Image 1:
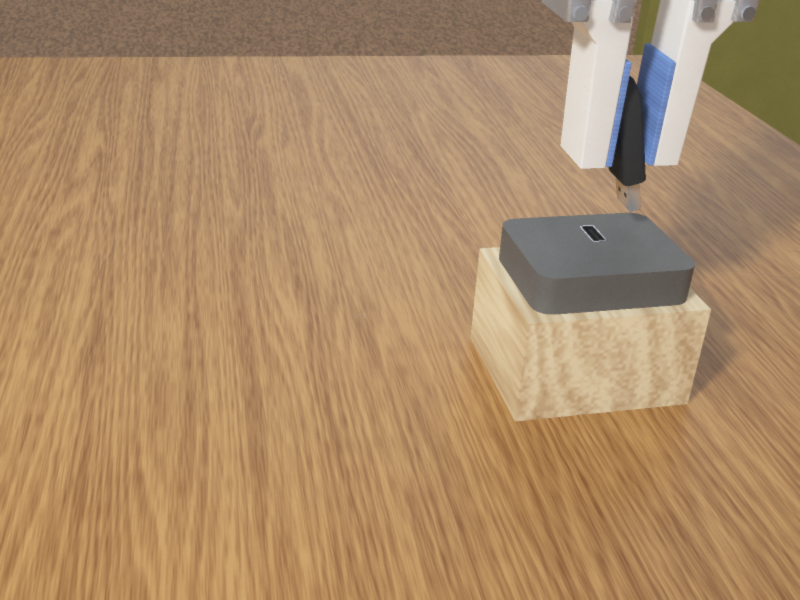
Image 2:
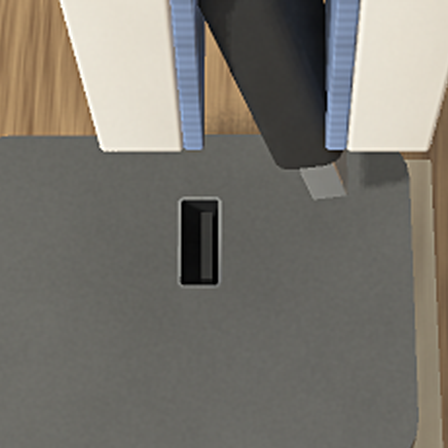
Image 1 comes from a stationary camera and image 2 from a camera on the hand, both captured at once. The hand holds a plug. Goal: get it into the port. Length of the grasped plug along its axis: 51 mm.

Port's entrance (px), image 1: [593, 233]
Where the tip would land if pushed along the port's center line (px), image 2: [327, 185]
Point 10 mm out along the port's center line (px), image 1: [597, 208]
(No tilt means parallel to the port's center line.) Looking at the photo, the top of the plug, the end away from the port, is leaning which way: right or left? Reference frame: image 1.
left
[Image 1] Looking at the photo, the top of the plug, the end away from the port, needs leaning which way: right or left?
right
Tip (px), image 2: [329, 156]
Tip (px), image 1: [628, 203]
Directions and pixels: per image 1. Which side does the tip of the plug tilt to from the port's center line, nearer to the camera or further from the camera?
Further
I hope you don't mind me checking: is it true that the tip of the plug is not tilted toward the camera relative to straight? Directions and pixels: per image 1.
Yes
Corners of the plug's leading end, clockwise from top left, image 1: [616, 198], [627, 195], [641, 209], [629, 212]
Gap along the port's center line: 7.4 mm
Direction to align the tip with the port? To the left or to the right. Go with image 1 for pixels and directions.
Left
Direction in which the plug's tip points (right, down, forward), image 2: [0.24, 0.29, 0.93]
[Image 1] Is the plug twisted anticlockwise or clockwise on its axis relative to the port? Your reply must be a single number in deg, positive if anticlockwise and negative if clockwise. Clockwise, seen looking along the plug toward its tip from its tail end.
0
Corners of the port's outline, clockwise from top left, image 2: [181, 199], [218, 199], [218, 285], [180, 285]
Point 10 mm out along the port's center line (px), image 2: [196, 203]
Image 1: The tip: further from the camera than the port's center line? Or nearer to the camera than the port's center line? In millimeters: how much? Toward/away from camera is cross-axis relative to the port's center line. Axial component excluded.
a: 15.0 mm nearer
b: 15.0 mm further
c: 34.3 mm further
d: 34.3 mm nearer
b
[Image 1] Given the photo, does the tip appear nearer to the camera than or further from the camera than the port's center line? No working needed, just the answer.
Further
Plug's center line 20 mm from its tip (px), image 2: [293, 70]
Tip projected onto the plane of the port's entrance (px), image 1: [625, 221]
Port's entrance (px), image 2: [199, 242]
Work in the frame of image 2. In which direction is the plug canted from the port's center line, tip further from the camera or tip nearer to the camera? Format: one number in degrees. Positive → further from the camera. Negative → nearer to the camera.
1
